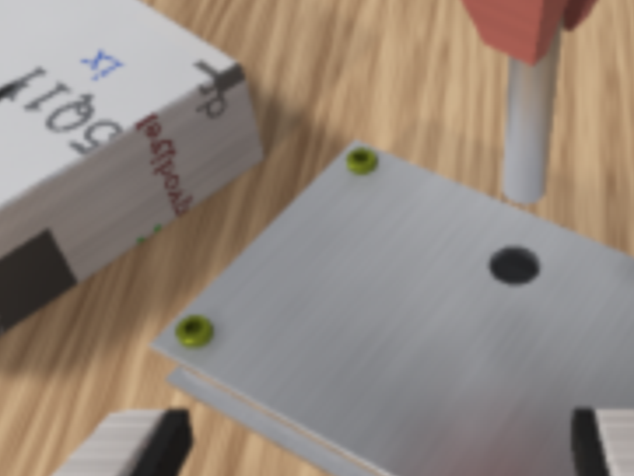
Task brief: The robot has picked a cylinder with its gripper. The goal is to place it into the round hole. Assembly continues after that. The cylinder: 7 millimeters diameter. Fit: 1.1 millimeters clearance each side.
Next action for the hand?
It's lined up and straight, so guide it straight in.
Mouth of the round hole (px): [514, 265]
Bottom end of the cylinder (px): [524, 188]
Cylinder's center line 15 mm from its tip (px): [530, 110]
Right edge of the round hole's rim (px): [540, 267]
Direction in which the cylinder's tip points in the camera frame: [0.00, 0.58, 0.82]
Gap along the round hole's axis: 19 mm
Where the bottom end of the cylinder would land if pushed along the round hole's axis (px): [518, 267]
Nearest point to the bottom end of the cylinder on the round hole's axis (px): [520, 185]
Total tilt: 0°
